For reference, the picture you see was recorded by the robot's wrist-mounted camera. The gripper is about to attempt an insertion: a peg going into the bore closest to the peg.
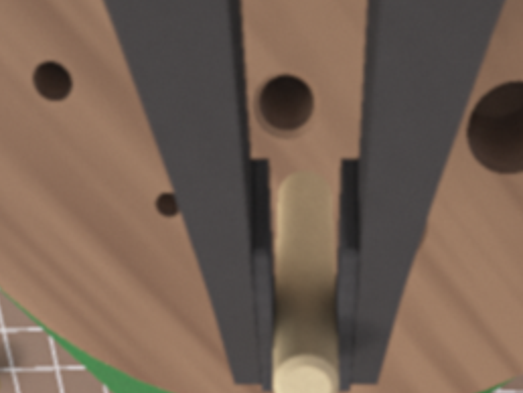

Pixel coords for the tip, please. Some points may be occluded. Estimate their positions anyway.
(305,194)

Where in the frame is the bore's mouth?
(286,105)

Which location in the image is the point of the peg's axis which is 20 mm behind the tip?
(305,281)

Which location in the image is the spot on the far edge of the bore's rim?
(286,133)

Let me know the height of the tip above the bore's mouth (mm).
14

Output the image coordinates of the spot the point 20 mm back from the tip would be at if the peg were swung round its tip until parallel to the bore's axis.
(305,281)

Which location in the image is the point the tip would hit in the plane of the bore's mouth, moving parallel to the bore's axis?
(304,142)

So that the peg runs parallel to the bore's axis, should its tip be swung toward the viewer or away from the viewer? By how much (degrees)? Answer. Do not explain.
0°

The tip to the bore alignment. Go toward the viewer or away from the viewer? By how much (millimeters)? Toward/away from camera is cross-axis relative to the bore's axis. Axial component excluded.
4 mm toward

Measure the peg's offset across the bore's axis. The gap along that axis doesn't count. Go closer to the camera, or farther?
Closer.

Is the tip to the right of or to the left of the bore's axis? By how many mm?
2 mm right

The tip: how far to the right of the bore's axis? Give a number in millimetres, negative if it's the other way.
+2
